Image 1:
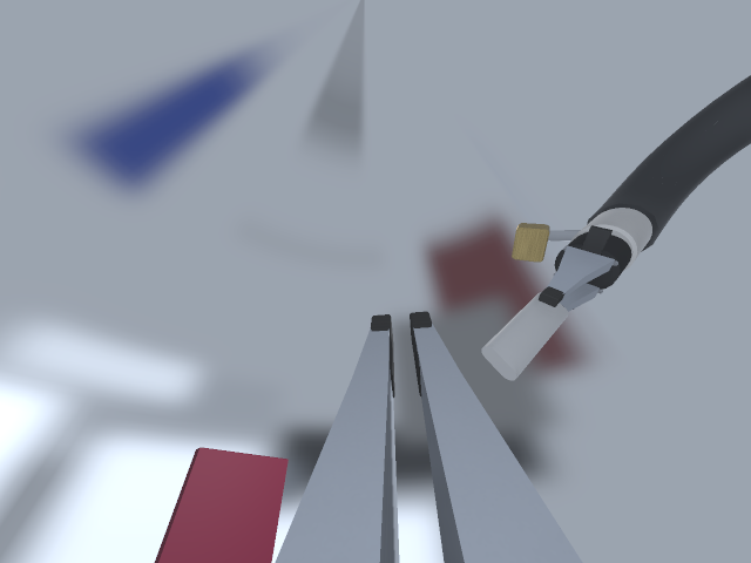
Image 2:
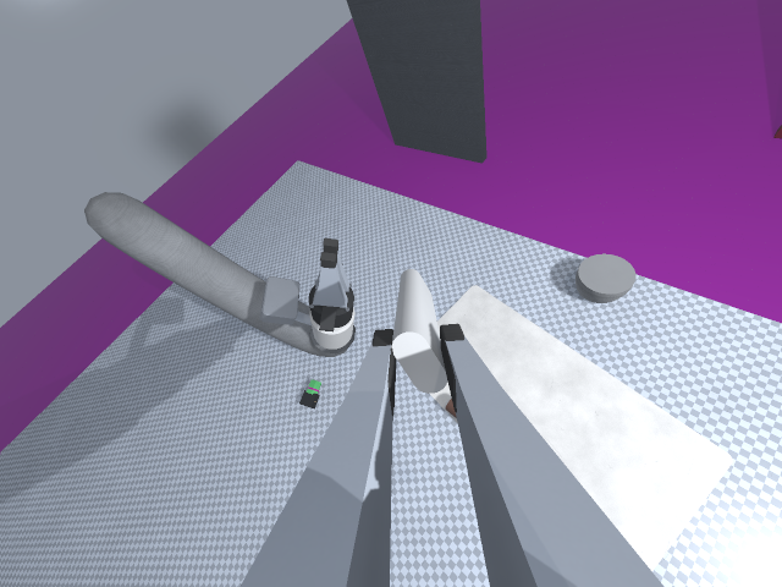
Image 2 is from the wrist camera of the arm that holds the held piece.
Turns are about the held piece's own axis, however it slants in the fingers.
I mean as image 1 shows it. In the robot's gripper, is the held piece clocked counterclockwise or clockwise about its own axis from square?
clockwise
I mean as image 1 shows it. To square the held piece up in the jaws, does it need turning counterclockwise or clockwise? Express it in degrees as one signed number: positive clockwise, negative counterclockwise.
-25
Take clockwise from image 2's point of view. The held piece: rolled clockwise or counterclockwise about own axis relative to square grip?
counterclockwise
